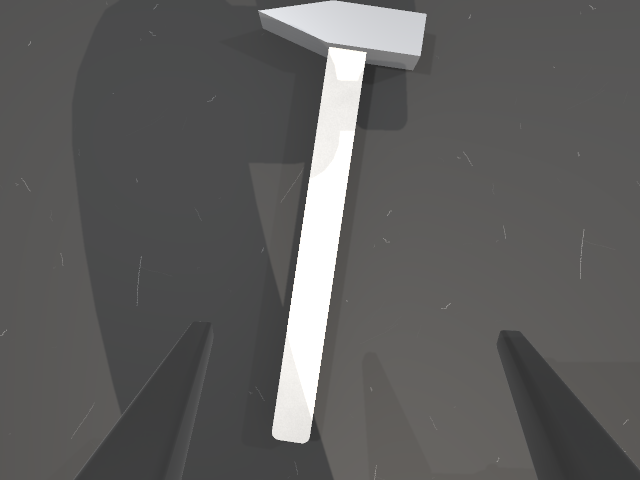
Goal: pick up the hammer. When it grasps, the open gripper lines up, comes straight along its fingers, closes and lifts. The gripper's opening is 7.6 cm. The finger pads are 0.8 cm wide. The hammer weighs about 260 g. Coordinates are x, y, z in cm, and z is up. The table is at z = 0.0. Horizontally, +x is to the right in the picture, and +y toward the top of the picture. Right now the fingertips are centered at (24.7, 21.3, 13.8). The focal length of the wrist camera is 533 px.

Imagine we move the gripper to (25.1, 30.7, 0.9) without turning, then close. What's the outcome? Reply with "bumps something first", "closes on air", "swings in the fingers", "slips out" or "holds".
holds

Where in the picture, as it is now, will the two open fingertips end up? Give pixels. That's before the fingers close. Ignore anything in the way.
(273, 107) and (422, 111)

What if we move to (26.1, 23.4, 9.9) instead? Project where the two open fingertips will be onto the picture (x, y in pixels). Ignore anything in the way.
(277, 251) and (500, 257)

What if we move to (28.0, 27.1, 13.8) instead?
(336, 112) and (620, 120)

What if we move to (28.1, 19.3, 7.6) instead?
(336, 356) and (534, 362)

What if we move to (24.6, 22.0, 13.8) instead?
(210, 304) and (495, 312)

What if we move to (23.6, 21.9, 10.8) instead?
(199, 296) and (434, 302)

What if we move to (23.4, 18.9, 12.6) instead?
(177, 407) and (439, 415)
